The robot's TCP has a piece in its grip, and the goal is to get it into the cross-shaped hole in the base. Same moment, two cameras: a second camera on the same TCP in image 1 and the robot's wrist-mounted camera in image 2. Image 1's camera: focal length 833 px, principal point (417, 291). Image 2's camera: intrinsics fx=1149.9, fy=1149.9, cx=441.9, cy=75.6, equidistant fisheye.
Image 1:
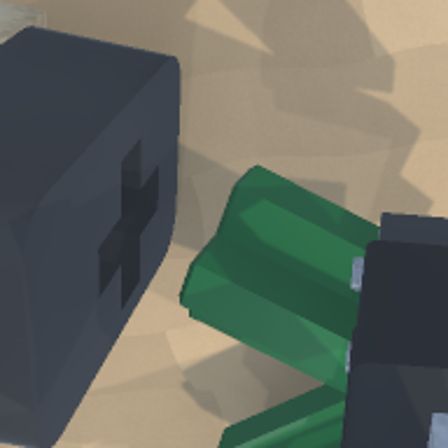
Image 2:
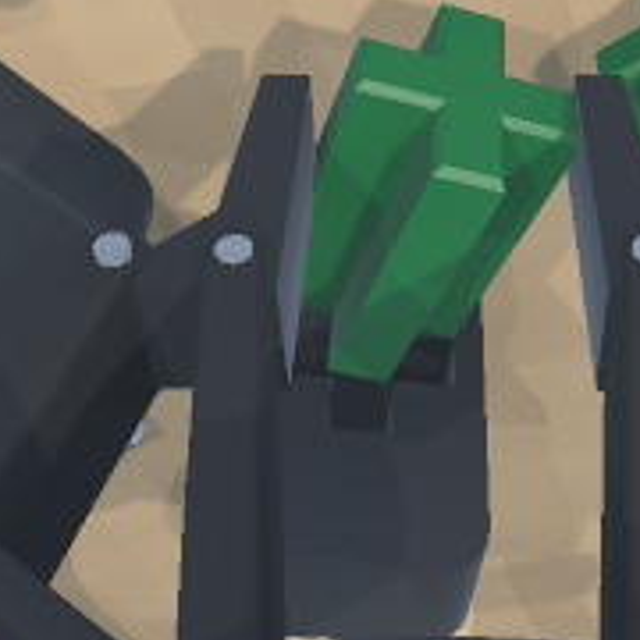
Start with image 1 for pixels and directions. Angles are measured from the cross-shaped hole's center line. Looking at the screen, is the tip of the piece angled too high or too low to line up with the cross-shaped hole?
Too high

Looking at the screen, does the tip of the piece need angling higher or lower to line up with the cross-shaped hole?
Lower

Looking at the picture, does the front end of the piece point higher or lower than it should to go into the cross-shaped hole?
higher
